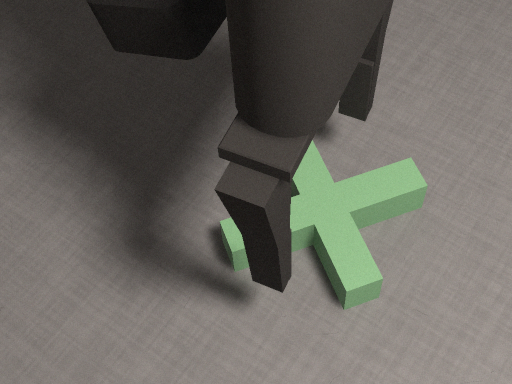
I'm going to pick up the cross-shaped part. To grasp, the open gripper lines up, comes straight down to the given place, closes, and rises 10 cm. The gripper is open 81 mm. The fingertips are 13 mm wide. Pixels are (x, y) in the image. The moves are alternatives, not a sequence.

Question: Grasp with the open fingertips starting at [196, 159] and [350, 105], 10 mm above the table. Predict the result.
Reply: The fingers miss it, and close on air.

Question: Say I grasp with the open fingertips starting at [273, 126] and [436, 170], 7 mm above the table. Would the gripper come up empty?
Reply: Yes.

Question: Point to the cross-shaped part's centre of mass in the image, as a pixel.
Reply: [323, 214]

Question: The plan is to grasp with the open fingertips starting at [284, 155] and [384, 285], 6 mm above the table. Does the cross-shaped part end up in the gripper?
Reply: No.

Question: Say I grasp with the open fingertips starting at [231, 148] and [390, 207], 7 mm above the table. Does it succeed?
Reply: No
